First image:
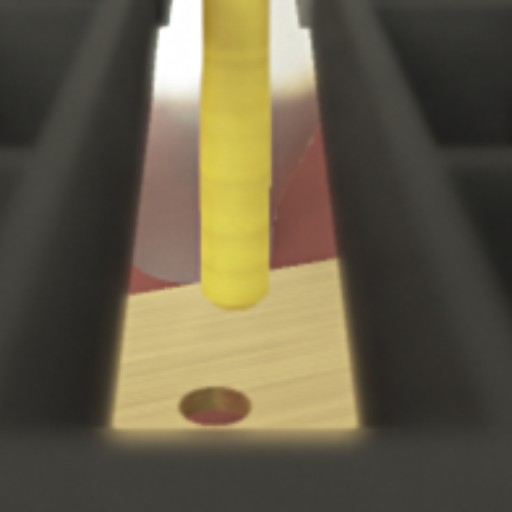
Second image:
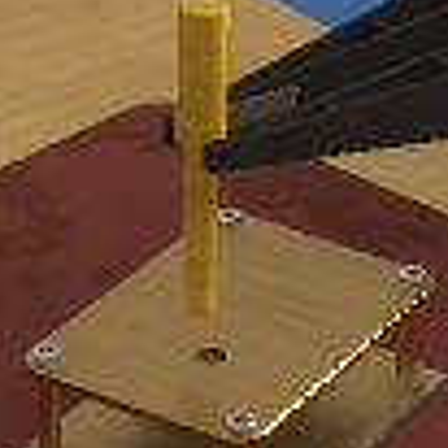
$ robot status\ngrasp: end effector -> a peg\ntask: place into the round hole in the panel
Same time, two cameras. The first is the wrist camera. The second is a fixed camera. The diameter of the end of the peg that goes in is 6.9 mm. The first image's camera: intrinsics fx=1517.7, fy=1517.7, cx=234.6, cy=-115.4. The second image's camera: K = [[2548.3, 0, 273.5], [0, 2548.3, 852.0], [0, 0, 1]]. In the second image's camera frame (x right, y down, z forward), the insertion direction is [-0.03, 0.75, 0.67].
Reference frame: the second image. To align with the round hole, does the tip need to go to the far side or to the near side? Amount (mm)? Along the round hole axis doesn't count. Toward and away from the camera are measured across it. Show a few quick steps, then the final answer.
The second image: tip at (199, 311), round hole at (210, 356)
The first image: tip at (235, 300), round hole at (215, 406)
Let g be the gap along the axis, d the offset away from the second image's camera, and s the offset to the right in the second image
s ≈ -2.5 mm
In the second image it looks 9.6 mm out along the axis: 0.86 g + 0.51 d = 9.6
In the first image it looks 10.1 mm out along the axis: 0.86 g - 0.31 d - 0.41 s = 10.1
Solving: g = 10.8 mm, d = 0.6 mm
Answer: 0.6 mm to the near side
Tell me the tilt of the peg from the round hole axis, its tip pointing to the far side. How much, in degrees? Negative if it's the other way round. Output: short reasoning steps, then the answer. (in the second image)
If it were straight, the peg would be seen about 60° from end-on
It's seen about 60° from end-on
Its back end leans 60 - 60 = 0°
Answer: 0
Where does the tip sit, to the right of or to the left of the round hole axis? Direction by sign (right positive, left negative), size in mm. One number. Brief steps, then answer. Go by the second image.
Tip at (199, 311), round hole at (210, 356)
Gap along the axis ≈ 10.8 mm
Pushed straight in, it lands at (199, 354)
Its miss has a component of 11.0 px left
Scale that way ≈ 4.47 px/mm
Offset = 11.0 / 4.47 = 2.5 mm
Answer: -2.5
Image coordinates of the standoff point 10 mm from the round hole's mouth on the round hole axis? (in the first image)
(215, 315)
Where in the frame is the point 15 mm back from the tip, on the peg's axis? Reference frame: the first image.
(235, 161)
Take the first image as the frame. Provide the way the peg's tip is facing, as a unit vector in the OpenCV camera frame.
[0.00, 0.98, 0.20]
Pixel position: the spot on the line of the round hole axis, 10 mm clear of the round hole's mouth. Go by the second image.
(210, 316)
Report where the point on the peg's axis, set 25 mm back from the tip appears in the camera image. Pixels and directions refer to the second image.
(200, 208)
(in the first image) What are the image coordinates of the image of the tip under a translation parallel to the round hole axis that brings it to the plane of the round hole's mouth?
(234, 397)
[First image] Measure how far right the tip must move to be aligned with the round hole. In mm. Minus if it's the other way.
-2.0
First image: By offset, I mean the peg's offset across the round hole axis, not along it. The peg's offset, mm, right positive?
2.0 mm
